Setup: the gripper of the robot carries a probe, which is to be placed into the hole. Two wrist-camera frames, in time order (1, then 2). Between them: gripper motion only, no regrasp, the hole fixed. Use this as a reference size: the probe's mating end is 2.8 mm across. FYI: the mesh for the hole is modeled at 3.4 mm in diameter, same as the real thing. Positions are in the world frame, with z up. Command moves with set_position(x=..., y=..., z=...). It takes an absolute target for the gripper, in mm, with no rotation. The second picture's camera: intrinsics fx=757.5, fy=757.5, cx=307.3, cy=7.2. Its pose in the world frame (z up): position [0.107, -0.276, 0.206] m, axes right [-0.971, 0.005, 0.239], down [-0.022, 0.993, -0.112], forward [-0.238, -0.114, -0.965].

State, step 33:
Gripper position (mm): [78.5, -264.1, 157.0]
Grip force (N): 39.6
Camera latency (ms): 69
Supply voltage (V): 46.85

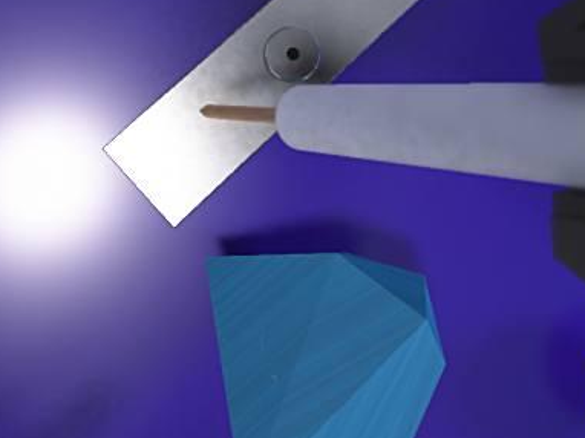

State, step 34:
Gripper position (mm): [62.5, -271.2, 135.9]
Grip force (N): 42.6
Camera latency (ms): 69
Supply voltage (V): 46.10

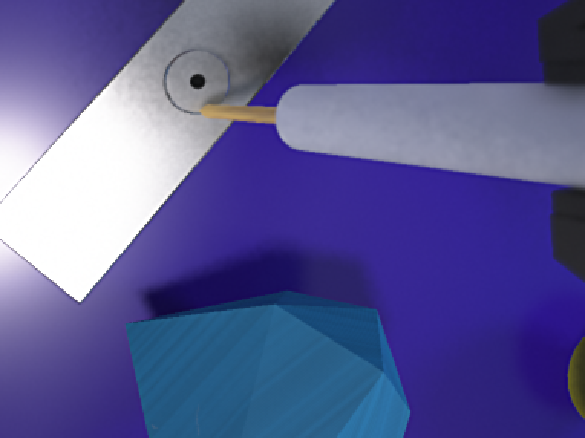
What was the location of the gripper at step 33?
[78.5, -264.1, 157.0]
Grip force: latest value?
42.6 N
